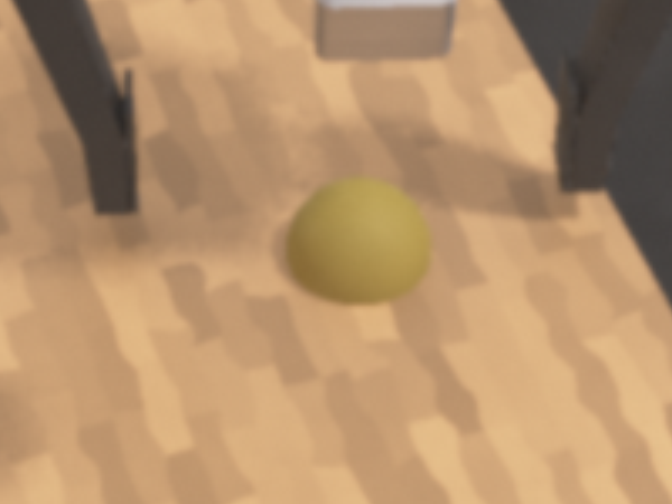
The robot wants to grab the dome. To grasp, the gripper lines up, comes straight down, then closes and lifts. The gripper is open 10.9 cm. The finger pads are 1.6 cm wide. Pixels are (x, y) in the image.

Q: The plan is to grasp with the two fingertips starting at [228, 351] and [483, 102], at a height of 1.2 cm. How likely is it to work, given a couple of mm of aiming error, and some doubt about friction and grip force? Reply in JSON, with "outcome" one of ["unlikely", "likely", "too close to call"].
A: {"outcome": "too close to call"}
